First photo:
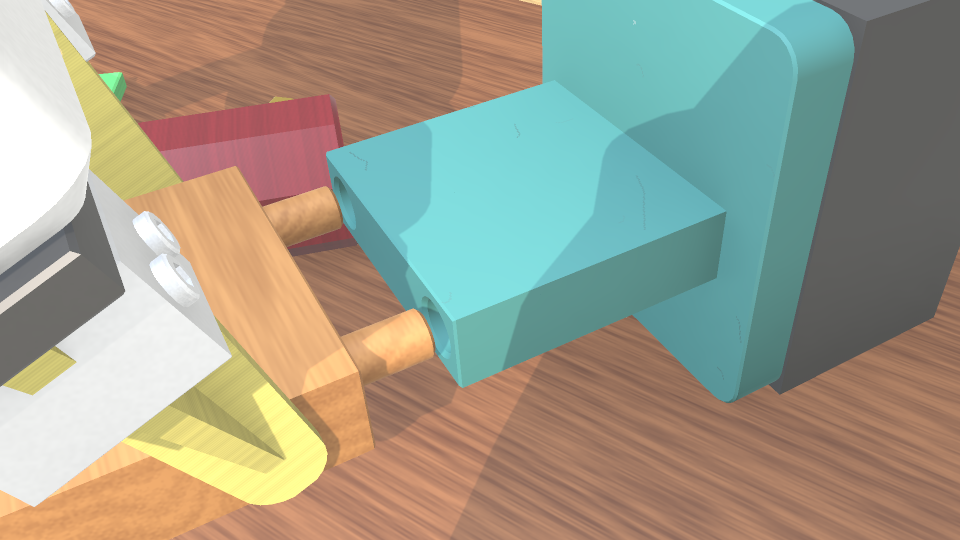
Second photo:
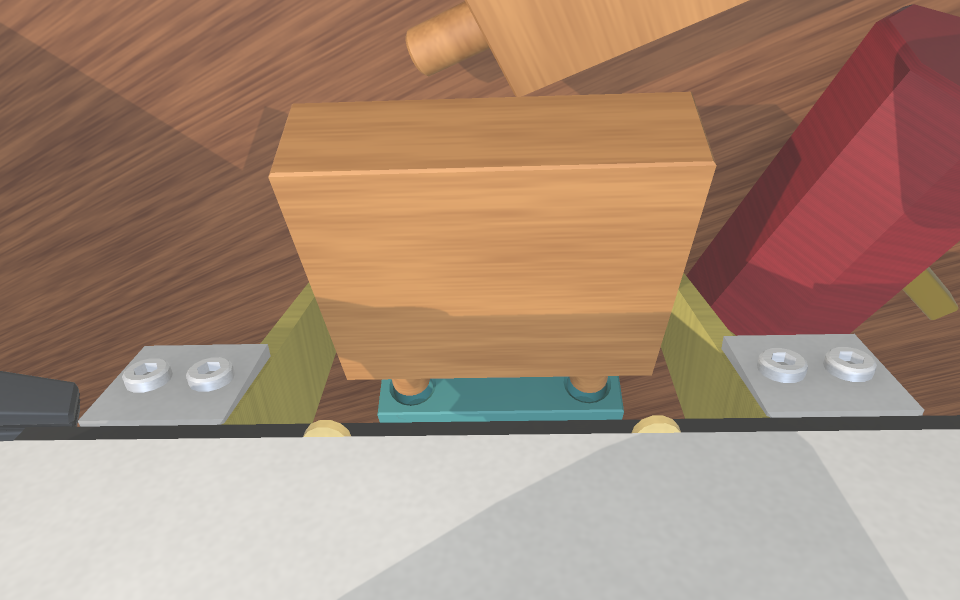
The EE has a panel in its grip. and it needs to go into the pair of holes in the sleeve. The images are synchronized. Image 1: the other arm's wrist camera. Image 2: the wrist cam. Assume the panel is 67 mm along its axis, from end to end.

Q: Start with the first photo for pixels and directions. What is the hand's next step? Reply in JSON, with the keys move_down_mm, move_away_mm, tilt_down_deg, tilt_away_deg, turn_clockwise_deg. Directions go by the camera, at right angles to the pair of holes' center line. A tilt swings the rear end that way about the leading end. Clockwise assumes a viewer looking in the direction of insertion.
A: {"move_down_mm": 0.0, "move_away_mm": 0.0, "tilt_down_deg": 0, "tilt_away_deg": 0, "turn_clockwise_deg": 0}
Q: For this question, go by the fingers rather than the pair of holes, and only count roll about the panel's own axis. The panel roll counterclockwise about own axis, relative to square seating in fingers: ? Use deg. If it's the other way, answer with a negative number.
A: 0
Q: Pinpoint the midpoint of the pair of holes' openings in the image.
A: [386, 260]
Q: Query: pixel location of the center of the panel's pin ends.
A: [376, 263]
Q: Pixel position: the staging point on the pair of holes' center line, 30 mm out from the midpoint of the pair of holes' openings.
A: [215, 322]
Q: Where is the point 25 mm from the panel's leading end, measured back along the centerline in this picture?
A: [234, 315]
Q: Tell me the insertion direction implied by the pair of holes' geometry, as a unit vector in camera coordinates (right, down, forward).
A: [0.88, -0.34, 0.34]
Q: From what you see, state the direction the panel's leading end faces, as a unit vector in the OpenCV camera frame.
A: [0.88, -0.34, 0.34]
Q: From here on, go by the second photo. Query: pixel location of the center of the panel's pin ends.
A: [499, 379]
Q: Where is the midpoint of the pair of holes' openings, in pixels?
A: [499, 383]
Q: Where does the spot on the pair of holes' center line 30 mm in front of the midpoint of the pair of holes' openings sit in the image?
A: [496, 300]
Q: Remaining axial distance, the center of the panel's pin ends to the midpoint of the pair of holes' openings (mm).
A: 1.8 mm
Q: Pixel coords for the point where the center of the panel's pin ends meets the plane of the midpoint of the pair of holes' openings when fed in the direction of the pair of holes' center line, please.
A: [499, 383]
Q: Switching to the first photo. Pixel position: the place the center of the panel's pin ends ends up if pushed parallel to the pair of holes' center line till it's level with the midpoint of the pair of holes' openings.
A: [386, 260]
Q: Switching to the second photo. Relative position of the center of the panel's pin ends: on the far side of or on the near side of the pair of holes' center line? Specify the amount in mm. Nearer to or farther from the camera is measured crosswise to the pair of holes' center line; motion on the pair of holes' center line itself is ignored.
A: 0.0 mm
